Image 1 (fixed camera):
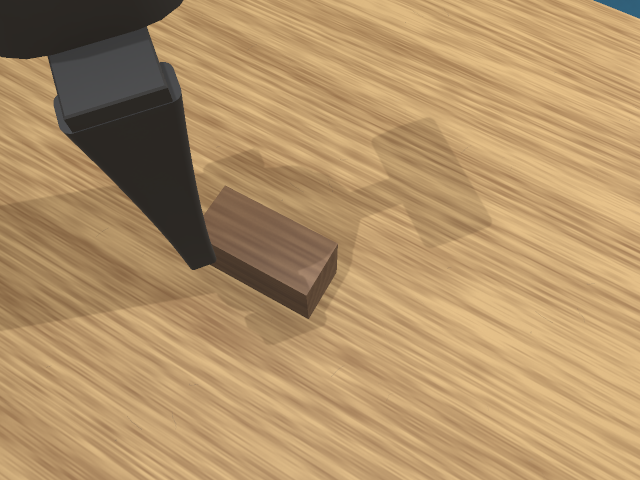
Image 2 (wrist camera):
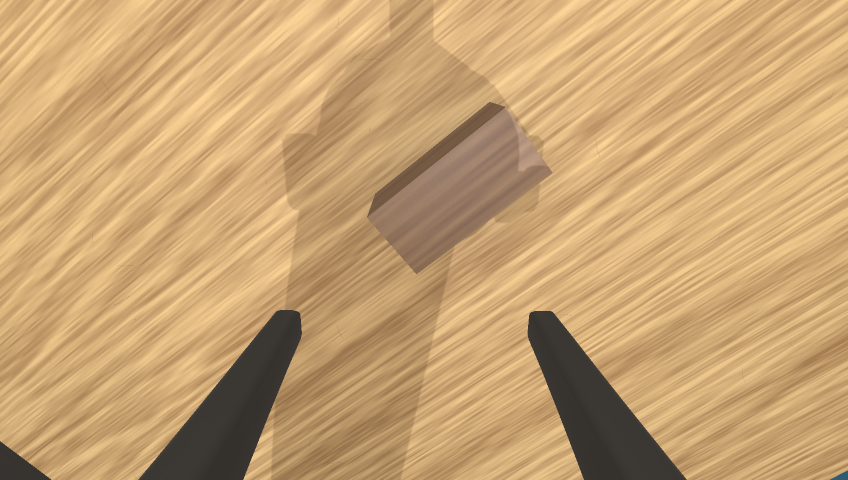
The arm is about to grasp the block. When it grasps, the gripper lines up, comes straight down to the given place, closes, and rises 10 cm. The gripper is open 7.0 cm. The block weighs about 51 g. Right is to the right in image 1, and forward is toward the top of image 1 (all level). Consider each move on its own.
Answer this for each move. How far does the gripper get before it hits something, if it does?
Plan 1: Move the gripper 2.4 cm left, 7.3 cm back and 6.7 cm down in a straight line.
All the way
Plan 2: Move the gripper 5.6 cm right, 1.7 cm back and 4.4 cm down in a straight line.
All the way
